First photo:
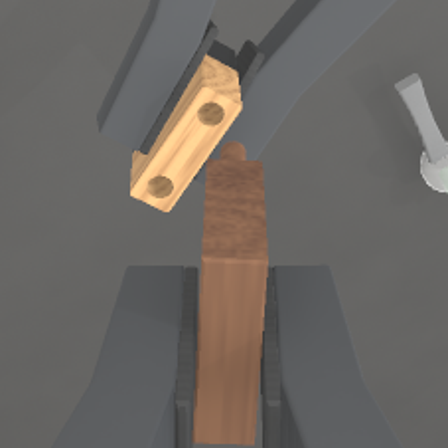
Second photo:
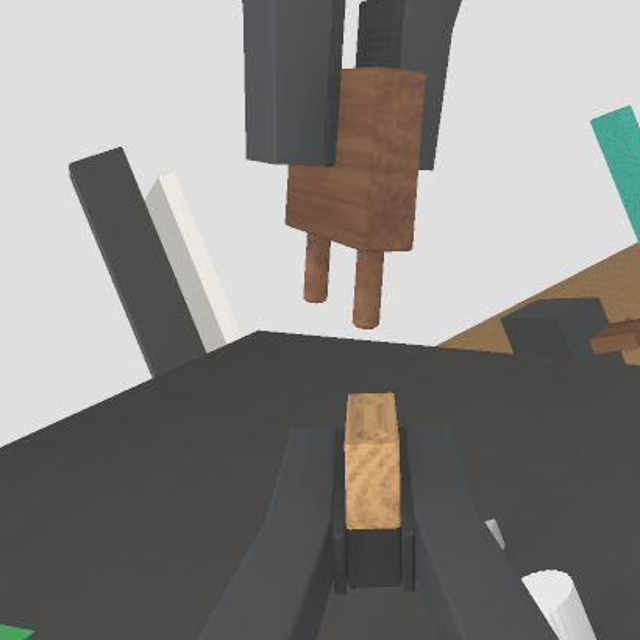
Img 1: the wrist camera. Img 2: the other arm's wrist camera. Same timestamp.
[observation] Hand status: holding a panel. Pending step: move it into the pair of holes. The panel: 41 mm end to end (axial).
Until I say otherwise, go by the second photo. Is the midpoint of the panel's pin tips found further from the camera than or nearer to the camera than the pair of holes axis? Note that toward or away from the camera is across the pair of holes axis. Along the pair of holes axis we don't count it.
nearer
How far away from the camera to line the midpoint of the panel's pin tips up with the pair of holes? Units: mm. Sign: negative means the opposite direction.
+6.0
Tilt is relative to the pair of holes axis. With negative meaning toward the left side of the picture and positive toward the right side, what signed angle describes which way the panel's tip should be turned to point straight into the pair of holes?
+5°
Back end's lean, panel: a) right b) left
a
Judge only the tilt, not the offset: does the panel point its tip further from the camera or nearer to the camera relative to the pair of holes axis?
further
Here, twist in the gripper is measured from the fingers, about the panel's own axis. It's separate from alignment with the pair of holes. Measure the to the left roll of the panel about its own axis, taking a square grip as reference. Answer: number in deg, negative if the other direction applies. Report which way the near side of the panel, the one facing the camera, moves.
+3
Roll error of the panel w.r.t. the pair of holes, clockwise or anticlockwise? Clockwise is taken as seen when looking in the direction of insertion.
anticlockwise
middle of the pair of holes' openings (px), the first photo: (185, 151)
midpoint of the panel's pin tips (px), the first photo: (230, 199)
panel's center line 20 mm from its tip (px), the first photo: (229, 266)
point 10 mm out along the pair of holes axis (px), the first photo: (185, 180)
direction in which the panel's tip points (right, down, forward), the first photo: [-0.03, -0.30, 0.95]
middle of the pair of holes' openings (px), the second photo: (371, 416)
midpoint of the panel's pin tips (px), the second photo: (338, 313)
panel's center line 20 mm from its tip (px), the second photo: (346, 196)
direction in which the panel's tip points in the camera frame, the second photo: [-0.07, 0.99, 0.08]
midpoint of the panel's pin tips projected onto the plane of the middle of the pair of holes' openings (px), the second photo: (341, 428)
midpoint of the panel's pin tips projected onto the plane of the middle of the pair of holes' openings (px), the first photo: (224, 139)
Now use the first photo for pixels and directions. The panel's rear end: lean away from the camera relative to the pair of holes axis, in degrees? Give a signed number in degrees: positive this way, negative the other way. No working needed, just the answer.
-5
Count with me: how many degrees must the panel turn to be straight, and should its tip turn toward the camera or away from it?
5 degrees, toward the camera.
